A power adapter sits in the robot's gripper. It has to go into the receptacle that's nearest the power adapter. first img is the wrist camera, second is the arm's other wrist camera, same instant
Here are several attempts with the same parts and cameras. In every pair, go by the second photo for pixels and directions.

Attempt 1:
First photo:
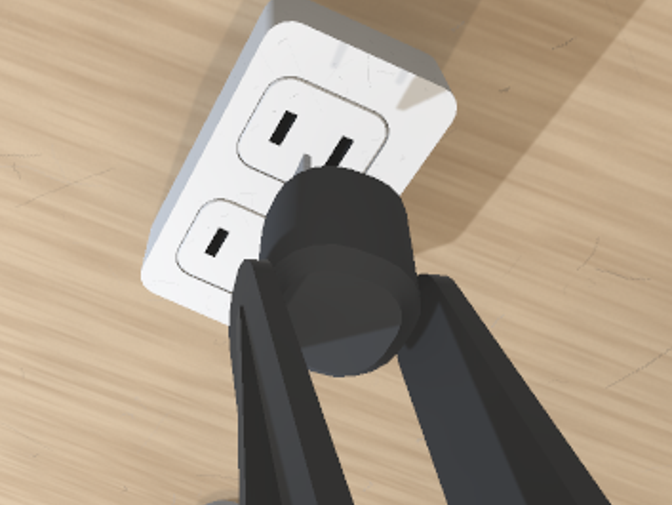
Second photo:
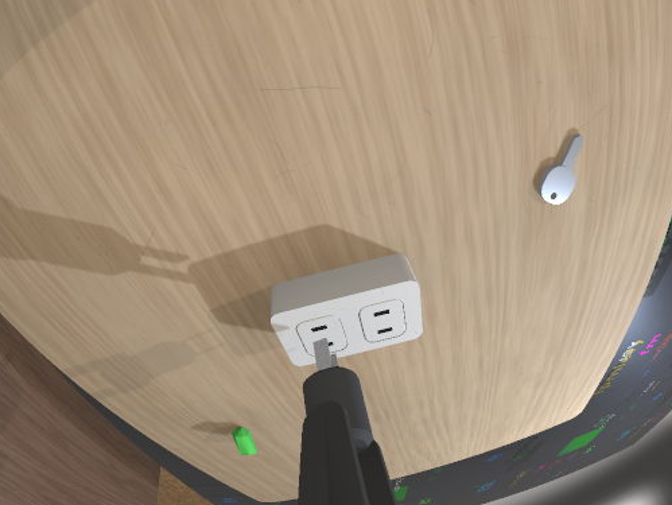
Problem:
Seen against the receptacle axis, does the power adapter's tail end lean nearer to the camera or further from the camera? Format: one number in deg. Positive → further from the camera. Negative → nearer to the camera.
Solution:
2
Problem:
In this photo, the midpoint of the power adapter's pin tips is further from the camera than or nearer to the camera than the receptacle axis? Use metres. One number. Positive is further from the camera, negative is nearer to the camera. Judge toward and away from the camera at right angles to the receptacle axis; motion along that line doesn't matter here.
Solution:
-0.0048
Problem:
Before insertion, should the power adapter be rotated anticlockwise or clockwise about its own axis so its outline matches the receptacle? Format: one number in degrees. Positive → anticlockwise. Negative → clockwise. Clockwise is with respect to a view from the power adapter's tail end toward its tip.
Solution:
-6
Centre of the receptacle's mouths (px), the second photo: [322, 337]
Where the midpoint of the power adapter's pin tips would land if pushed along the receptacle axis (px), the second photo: [322, 330]
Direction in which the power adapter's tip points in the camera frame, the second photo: [-0.18, -0.73, 0.66]
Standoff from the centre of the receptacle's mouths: 0.0112 m

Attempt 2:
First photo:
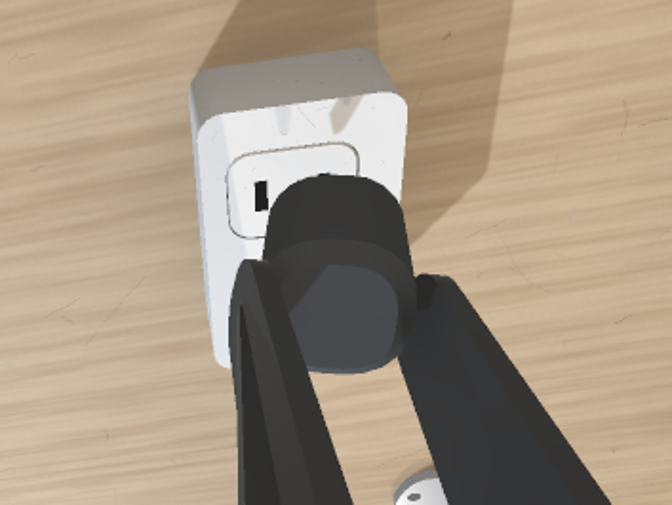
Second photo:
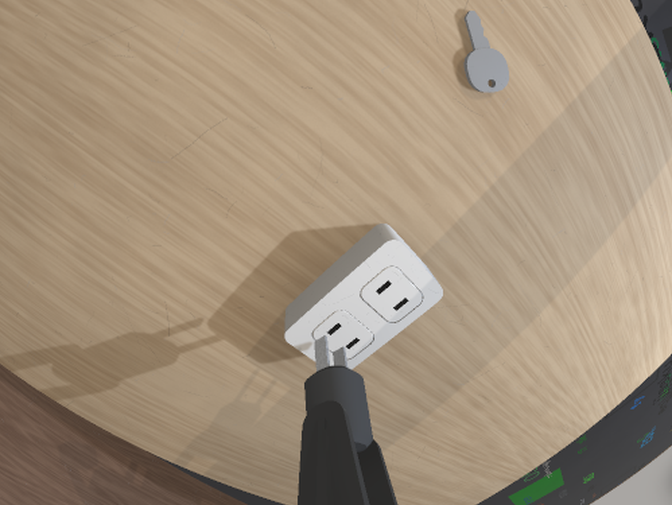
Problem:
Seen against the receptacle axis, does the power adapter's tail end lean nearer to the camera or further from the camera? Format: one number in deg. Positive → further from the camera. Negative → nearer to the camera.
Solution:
16
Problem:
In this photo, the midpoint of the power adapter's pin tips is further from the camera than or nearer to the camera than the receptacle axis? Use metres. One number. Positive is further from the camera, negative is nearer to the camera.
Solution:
-0.0032
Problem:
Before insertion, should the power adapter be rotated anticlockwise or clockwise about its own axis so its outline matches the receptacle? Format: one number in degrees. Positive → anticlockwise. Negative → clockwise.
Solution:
3
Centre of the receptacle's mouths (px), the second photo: [343, 336]
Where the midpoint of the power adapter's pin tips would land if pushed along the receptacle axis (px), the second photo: [328, 333]
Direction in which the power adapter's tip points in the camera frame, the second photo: [-0.12, -0.78, 0.62]
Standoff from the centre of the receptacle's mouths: 0.0080 m

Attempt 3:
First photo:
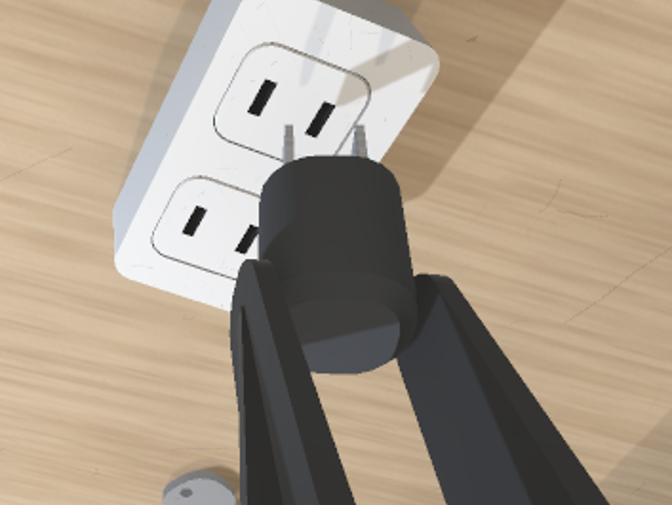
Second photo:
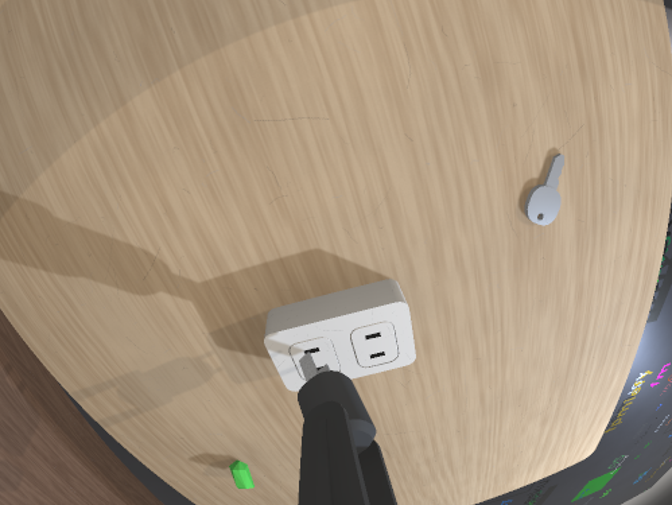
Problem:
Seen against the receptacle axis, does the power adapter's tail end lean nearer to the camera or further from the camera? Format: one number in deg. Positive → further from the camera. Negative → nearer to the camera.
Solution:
0
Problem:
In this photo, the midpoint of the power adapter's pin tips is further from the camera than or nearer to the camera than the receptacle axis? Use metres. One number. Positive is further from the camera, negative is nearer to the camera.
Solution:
-0.0053
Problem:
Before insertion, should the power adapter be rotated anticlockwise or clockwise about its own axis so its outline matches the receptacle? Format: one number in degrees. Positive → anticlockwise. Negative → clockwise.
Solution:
-26
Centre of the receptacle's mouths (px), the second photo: [315, 360]
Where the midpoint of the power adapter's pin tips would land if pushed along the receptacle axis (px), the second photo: [313, 352]
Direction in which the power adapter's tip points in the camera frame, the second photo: [-0.33, -0.55, 0.77]
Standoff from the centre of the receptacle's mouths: 0.0073 m

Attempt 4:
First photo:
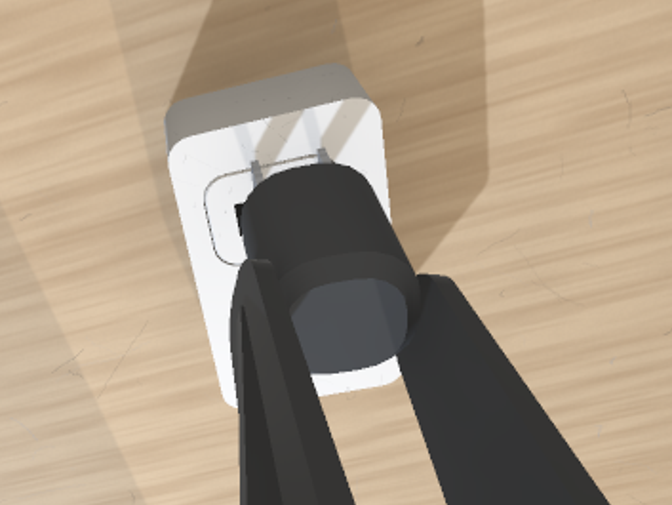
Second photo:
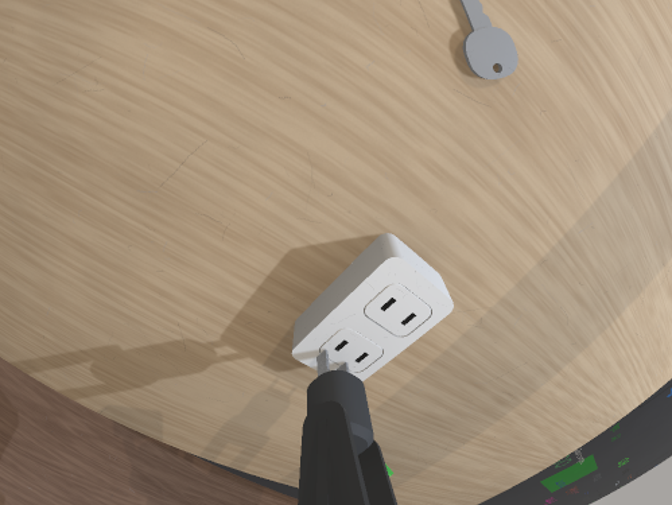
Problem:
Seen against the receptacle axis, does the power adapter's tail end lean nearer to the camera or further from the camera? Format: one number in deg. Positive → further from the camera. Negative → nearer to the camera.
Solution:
-4
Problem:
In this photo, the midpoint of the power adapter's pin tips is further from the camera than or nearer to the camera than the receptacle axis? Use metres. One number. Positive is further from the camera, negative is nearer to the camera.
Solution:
0.0042
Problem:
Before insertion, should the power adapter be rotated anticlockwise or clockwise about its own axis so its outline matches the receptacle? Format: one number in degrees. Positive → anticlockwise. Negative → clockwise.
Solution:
3
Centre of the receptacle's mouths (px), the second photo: [351, 351]
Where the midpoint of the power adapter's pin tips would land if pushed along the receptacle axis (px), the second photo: [332, 359]
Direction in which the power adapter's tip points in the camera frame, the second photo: [-0.10, -0.58, 0.80]
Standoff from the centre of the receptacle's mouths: 0.0004 m

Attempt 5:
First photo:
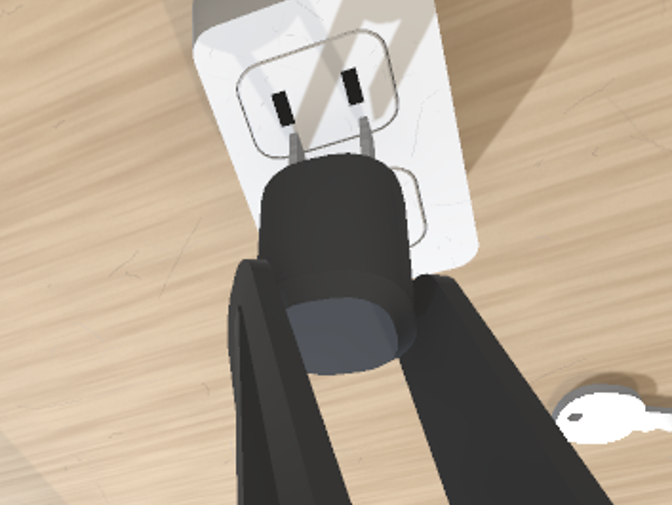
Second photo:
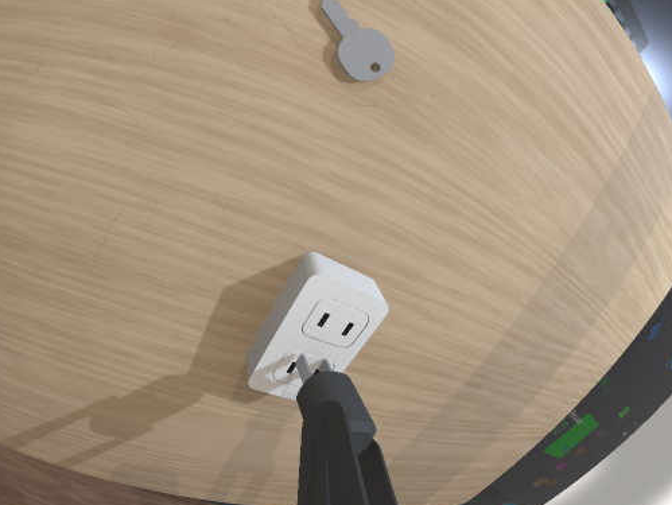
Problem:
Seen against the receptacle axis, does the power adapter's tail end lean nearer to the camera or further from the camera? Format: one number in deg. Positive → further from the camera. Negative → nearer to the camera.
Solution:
1
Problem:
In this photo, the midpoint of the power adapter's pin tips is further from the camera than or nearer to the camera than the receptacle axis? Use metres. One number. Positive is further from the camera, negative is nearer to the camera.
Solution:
-0.0070
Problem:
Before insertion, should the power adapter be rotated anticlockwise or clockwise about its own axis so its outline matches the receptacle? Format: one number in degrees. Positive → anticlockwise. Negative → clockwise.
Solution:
0
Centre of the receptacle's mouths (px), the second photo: [303, 371]
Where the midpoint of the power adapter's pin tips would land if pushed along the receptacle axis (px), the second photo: [310, 359]
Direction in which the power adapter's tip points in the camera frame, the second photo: [-0.35, -0.57, 0.74]
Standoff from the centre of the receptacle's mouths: 0.0012 m

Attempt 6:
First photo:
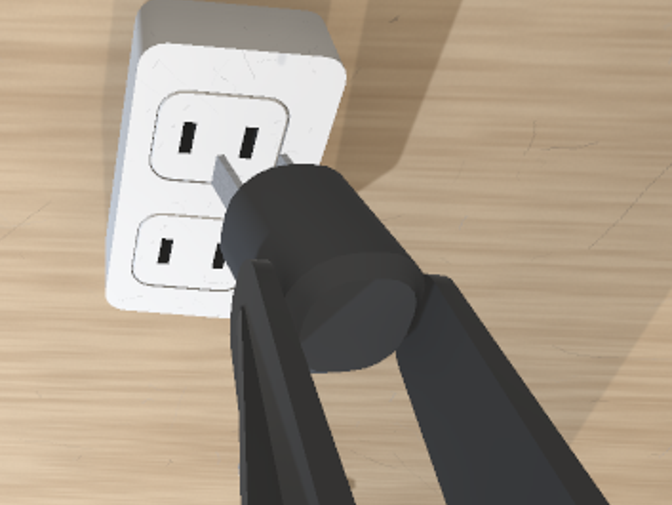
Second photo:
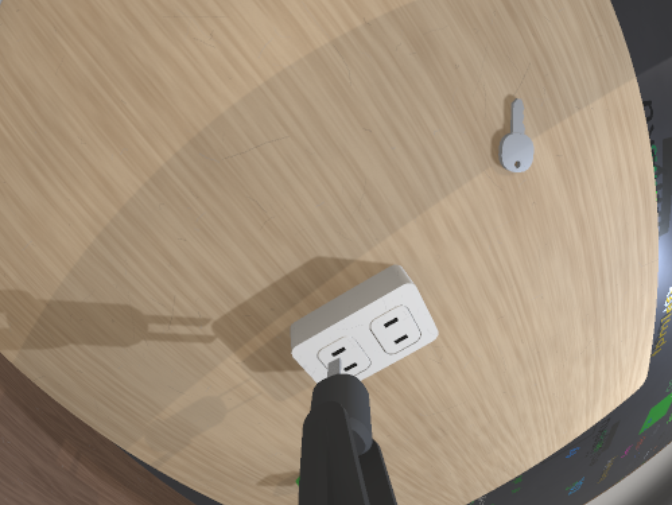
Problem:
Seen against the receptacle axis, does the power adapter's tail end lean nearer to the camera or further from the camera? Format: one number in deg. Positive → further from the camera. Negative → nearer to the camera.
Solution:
-9
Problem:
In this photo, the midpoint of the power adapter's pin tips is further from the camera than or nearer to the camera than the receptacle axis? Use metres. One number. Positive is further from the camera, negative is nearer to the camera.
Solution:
-0.0038
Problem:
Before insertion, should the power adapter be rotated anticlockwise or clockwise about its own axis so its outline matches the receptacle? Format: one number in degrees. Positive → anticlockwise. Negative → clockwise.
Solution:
0
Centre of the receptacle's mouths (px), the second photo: [344, 359]
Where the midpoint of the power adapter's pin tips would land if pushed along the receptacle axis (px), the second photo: [337, 355]
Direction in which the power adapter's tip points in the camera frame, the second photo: [0.00, -0.45, 0.89]
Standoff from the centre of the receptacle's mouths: 0.0116 m
